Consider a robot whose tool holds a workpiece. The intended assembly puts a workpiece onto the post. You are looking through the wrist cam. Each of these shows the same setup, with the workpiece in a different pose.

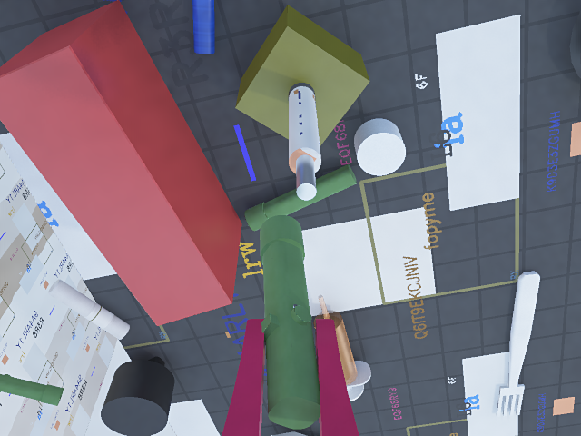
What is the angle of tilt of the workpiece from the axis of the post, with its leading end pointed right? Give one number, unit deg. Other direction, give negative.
-3
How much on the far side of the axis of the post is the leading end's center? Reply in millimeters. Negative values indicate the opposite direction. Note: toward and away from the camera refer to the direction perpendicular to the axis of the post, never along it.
+8
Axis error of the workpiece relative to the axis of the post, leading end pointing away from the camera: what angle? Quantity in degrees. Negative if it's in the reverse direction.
0
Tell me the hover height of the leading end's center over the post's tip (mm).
12

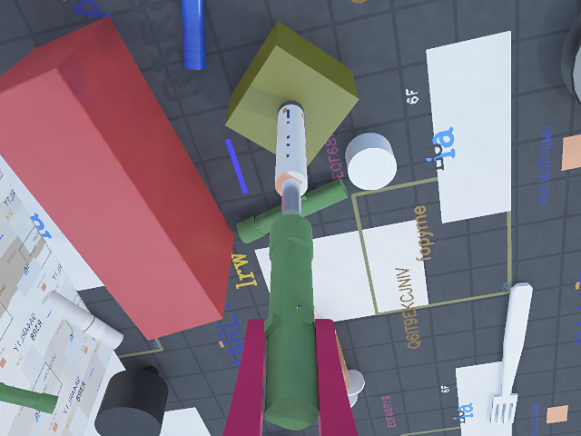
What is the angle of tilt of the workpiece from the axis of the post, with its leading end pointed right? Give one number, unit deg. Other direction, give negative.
0
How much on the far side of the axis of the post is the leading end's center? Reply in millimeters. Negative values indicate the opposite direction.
0
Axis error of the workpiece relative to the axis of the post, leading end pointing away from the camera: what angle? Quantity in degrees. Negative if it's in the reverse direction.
0
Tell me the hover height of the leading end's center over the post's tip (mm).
8

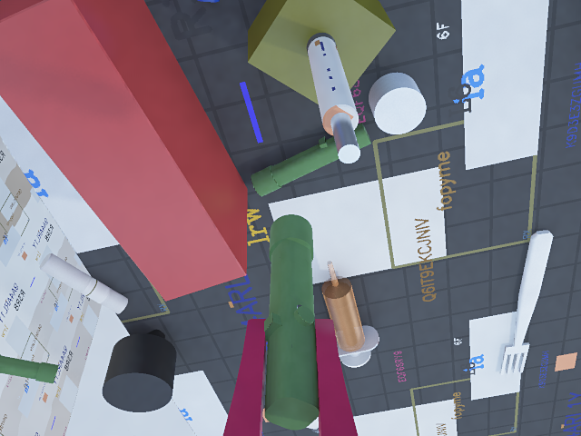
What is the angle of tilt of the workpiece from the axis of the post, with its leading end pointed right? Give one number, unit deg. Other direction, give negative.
+3
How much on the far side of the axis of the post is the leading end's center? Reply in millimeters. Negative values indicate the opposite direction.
+24
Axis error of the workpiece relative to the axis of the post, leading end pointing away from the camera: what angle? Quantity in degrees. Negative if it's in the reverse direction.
+4
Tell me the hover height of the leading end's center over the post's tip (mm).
3

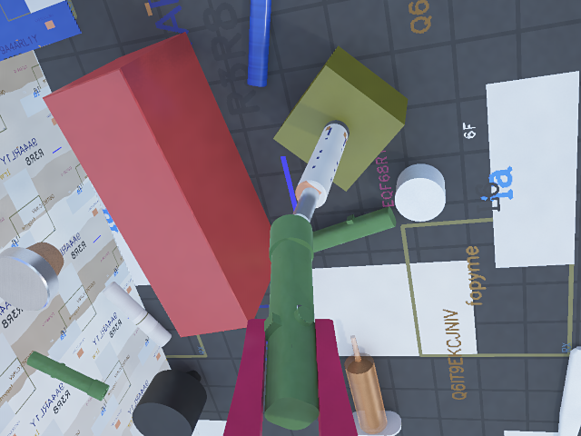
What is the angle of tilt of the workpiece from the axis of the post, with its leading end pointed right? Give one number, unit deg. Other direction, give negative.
-13
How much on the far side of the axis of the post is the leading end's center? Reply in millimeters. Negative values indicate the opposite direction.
-3
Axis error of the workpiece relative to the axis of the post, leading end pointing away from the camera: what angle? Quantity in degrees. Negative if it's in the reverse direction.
0
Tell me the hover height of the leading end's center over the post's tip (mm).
11

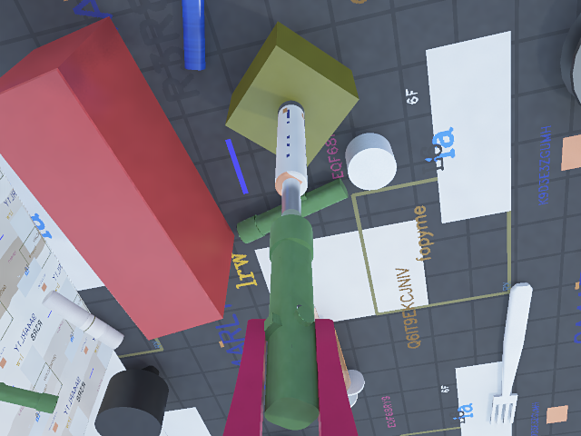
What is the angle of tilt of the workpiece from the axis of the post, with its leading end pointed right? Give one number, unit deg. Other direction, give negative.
0
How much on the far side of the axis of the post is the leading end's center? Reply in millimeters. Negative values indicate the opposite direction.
0
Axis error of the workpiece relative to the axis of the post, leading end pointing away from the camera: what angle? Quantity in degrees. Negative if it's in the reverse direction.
0
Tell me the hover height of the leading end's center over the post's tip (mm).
8
